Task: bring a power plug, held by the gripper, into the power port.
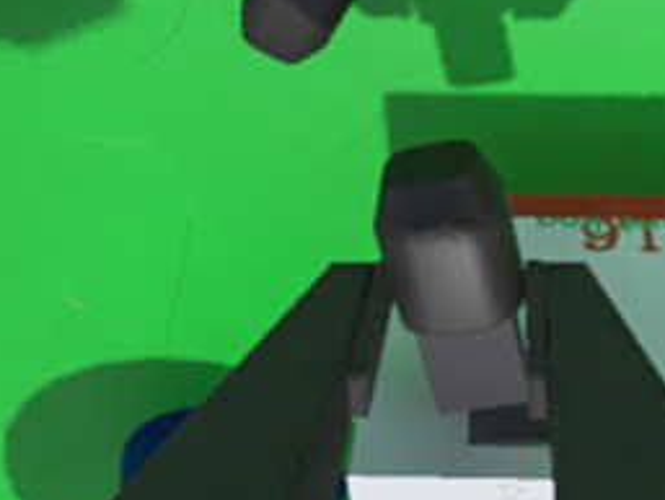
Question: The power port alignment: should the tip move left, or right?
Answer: Right
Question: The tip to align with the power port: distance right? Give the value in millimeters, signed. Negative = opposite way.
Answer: 5.4
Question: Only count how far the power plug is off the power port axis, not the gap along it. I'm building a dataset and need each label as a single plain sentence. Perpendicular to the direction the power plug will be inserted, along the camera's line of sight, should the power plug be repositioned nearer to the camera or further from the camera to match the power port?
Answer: It should be repositioned nearer to the camera.
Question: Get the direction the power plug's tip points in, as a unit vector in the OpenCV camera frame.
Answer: [0.19, 0.87, 0.46]
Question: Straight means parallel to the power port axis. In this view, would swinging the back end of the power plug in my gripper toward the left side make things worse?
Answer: Yes
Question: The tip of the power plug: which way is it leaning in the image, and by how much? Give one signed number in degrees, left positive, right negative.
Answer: -11°
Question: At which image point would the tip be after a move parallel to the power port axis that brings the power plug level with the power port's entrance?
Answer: (486, 397)
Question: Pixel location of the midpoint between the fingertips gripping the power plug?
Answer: (459, 276)
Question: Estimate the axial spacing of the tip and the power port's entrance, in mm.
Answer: 3.2
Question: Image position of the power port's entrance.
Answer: (525, 405)
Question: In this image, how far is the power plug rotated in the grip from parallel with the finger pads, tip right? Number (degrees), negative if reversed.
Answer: 11
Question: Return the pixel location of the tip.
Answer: (486, 381)
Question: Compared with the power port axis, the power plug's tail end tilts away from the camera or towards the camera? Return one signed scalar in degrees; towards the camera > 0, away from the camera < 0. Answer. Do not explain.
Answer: -9
